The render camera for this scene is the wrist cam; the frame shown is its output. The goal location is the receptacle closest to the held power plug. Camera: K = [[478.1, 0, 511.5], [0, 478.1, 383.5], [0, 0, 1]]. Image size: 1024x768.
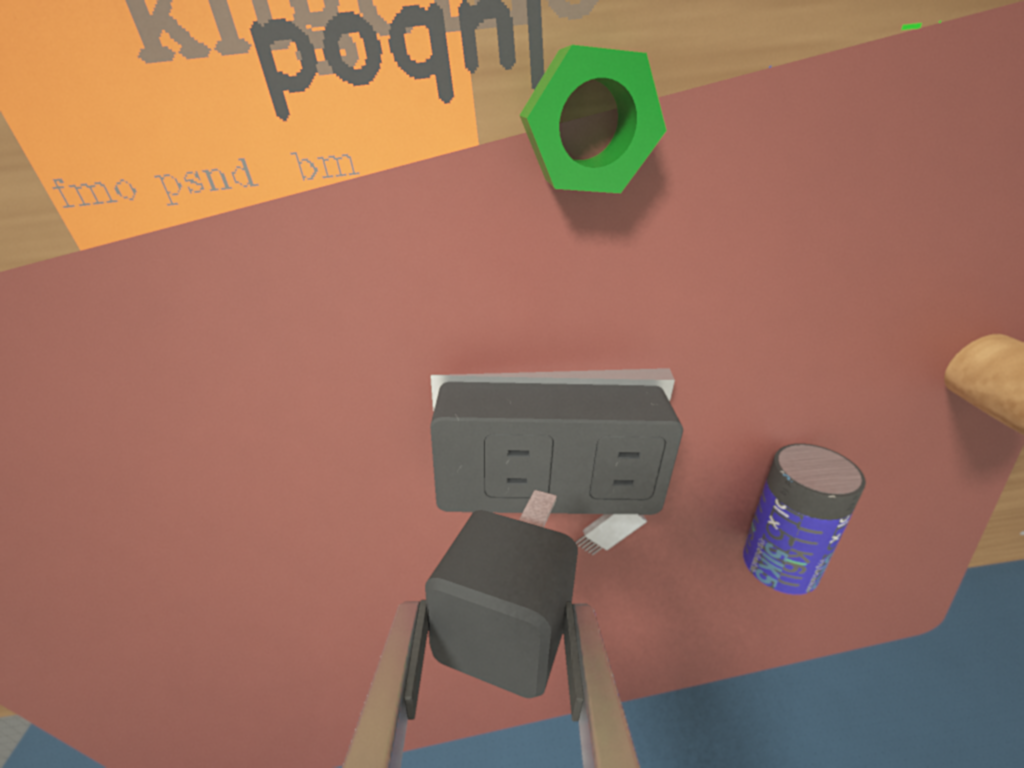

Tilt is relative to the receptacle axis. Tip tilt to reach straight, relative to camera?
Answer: 7° toward the camera.
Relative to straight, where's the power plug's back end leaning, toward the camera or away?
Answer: It's leaning toward the camera.
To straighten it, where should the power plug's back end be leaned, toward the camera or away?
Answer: It should be leaned away from the camera.
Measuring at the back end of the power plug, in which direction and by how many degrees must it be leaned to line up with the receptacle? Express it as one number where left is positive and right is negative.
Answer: -21°
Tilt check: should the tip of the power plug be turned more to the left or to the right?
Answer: left
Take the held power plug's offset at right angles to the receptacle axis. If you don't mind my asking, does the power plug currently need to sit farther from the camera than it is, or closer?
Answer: farther
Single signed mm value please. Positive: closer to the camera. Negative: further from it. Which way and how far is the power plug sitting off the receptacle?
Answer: 9.7
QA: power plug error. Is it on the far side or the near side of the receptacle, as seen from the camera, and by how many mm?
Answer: Near side, 9.7 mm
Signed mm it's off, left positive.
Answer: -7.6 mm
